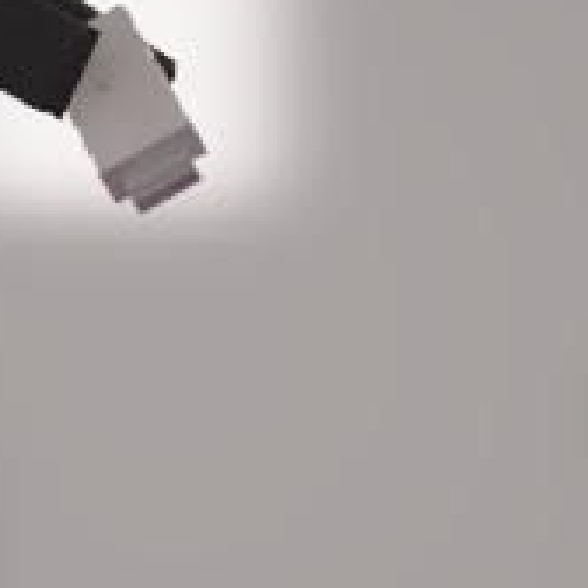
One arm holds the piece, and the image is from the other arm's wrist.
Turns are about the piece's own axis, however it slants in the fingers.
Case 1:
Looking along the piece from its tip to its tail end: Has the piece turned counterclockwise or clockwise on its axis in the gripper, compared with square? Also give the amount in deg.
clockwise, 28°

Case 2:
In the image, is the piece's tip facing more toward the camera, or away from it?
toward

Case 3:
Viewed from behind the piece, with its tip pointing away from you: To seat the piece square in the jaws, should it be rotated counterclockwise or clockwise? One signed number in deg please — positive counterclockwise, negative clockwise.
-28
